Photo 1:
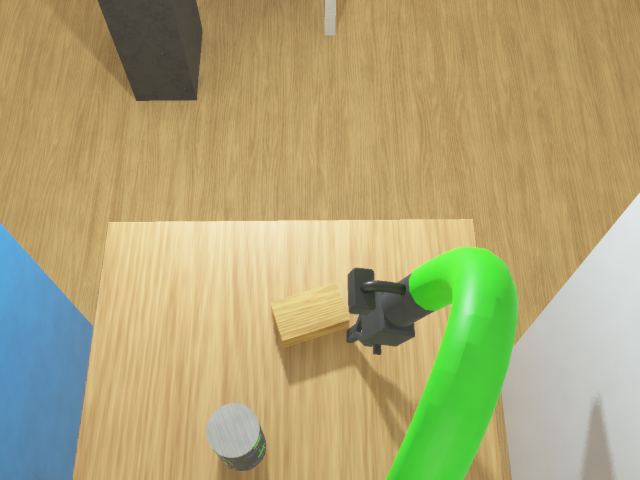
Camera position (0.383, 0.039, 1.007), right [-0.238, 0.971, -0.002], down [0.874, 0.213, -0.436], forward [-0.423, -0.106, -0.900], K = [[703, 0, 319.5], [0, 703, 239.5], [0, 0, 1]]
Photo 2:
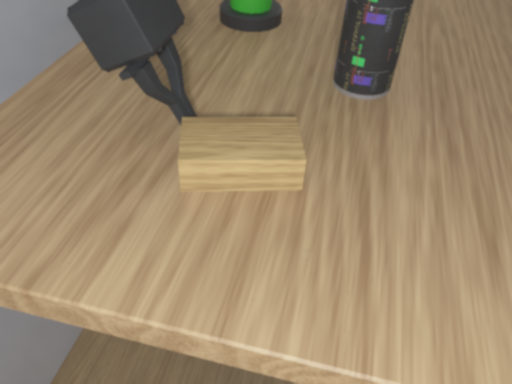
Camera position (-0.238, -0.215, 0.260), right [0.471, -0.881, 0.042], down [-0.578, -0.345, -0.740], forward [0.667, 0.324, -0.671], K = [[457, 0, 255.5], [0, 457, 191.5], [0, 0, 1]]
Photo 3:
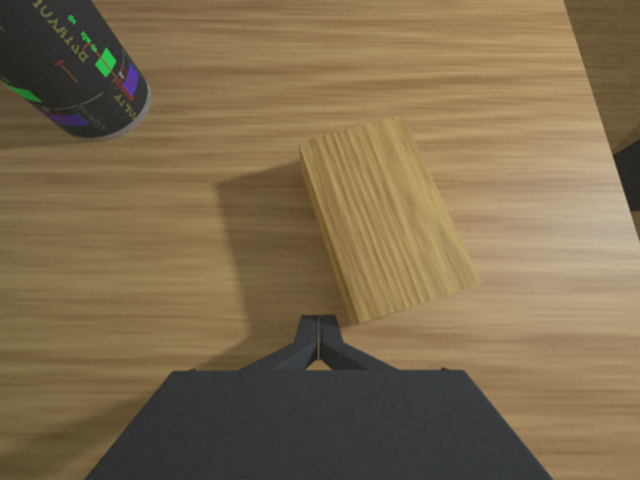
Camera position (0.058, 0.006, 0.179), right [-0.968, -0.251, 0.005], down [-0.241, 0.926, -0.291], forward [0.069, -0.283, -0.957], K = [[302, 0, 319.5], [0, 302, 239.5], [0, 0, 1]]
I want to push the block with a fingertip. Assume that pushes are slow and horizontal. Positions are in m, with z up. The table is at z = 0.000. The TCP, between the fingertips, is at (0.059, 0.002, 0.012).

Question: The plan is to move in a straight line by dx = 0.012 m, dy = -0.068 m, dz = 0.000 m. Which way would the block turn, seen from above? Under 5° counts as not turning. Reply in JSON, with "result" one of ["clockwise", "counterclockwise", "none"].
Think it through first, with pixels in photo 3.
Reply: The push goes from (318, 323) to (328, 204).
In photo 3, it goes mostly up.
The center of mass is at (377, 219).
The push's line passes left of the center of mass.
Pushing up, left of the center of mass, turns it clockwise.
Answer: {"result": "clockwise"}
